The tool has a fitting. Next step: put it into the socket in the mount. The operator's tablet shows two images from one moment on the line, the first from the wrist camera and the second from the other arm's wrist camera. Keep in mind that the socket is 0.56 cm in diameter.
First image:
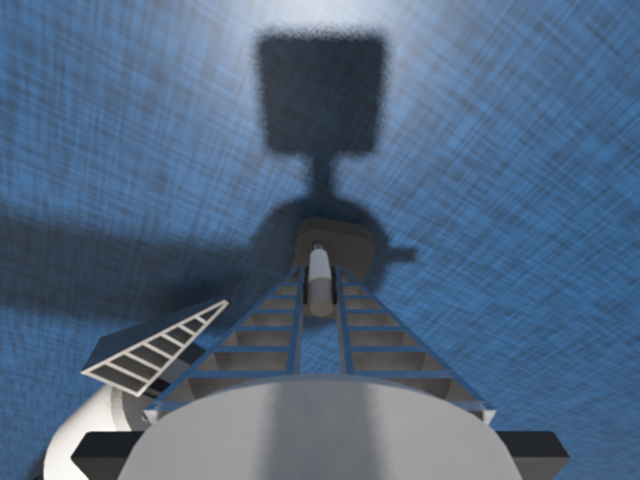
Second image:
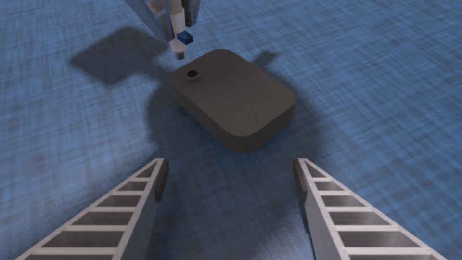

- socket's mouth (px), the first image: [318, 251]
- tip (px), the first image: [318, 248]
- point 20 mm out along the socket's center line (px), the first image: [318, 275]
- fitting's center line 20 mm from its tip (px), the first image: [319, 274]
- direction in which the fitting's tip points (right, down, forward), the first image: [-0.03, -0.56, 0.83]
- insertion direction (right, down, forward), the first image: [0.00, -0.54, 0.84]
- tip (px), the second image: [180, 57]
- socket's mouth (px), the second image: [192, 73]
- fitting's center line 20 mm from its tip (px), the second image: [175, 23]
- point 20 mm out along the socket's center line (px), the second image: [186, 42]
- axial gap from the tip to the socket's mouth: 0.76 cm
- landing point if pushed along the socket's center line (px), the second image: [182, 68]
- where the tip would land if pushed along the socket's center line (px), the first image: [318, 239]

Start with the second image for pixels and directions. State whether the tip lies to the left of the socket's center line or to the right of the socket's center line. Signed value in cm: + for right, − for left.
-0.46

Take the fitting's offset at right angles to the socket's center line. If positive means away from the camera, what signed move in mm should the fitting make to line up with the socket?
-5.7 mm

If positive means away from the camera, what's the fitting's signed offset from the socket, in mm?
+5.7 mm
